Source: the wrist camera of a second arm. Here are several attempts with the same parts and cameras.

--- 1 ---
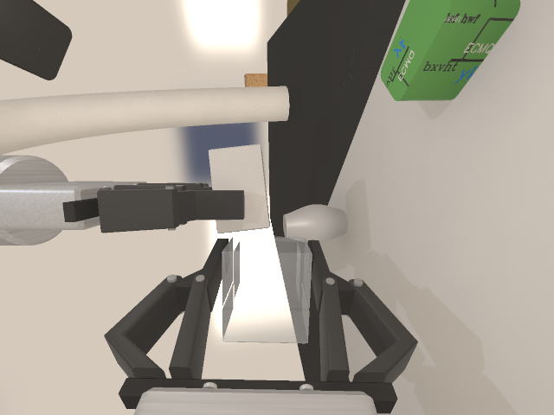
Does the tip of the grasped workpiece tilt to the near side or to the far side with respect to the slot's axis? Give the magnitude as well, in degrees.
near side, 11 degrees

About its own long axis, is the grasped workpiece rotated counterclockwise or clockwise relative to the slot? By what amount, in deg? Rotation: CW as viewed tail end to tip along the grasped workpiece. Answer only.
0 degrees

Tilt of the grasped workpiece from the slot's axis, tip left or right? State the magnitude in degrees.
right, 7 degrees

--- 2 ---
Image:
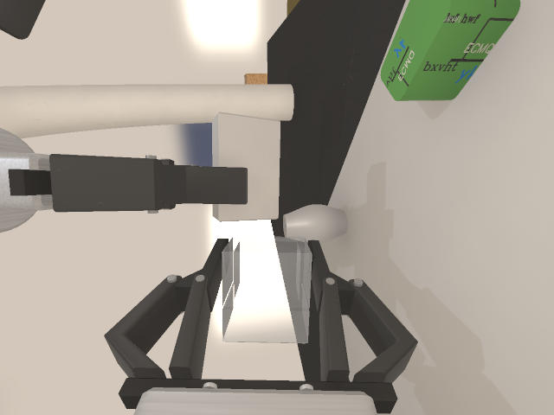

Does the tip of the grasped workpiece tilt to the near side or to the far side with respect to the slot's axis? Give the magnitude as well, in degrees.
near side, 2 degrees

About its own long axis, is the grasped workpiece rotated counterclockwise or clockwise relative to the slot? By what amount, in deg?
counterclockwise, 24 degrees
